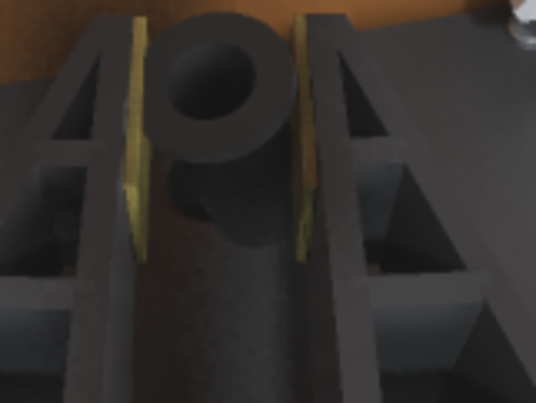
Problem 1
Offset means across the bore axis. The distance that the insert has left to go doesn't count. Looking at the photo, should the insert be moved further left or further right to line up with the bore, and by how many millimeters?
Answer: Further left, 3.9 mm
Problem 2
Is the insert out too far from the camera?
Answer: No
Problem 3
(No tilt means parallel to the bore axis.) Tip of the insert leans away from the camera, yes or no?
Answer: Yes
